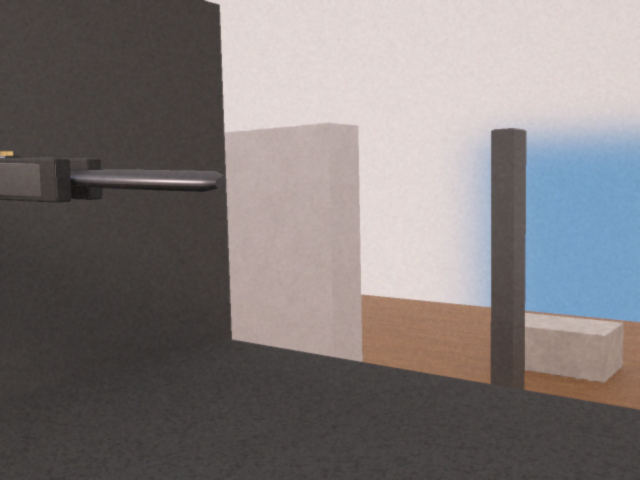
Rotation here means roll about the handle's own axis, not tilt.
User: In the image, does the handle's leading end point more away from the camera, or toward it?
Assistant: toward
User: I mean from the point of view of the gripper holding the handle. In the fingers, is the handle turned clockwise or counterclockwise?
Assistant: clockwise
